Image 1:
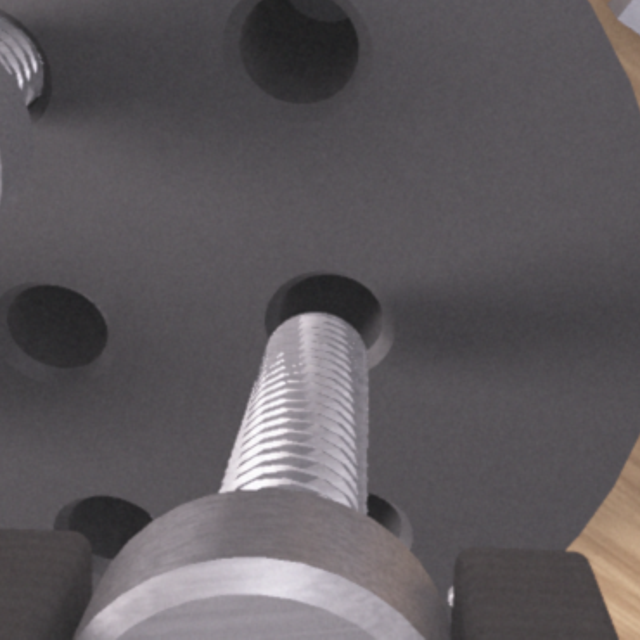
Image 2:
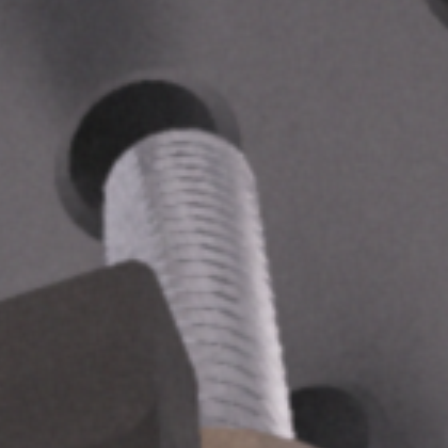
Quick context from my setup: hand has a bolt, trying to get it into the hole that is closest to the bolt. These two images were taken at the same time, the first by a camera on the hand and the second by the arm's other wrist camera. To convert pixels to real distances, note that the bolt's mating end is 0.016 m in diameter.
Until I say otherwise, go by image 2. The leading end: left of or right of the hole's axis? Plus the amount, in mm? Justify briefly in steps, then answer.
Leading end at (181, 194), hole at (149, 159)
Gap along the axis ≈ 7.4 mm
Pushed straight in, it lands at (161, 166)
Its miss has a component of 11.2 px right
Scale that way ≈ 9.13 px/mm
Offset = 11.2 / 9.13 = 1.2 mm
Answer: Right, 1.2 mm

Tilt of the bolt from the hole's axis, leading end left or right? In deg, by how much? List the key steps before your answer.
Leading end at (181, 194)
20 mm back along its center line: (185, 297)
If it were straight, that would be at (243, 282)
The difference has a component of 56.3 px left
At about 10.54 px/mm, that's 56.3 / 10.54 = 5.3 mm
Its rear end leans asin(5.3 / 20) = 15° that way, so its leading end points right
Answer: Right, 15°

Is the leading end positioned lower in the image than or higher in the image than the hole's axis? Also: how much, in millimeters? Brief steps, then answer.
Leading end at (181, 194), hole at (149, 159)
Gap along the axis ≈ 7.4 mm
Pushed straight in, it lands at (161, 166)
Its miss has a component of 8.8 px down in the image
Scale that way ≈ 8.57 px/mm
Offset = 8.8 / 8.57 = 1.0 mm
Answer: Lower, 1.0 mm

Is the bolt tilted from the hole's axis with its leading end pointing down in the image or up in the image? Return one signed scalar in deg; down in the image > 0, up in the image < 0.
-3
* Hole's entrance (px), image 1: (329, 325)
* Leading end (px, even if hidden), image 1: (316, 359)
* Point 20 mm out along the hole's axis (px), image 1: (316, 414)
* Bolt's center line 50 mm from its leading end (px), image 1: (281, 573)
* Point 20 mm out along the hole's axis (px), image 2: (206, 239)
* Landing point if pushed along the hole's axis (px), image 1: (321, 329)

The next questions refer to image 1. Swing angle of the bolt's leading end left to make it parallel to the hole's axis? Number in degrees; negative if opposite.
0
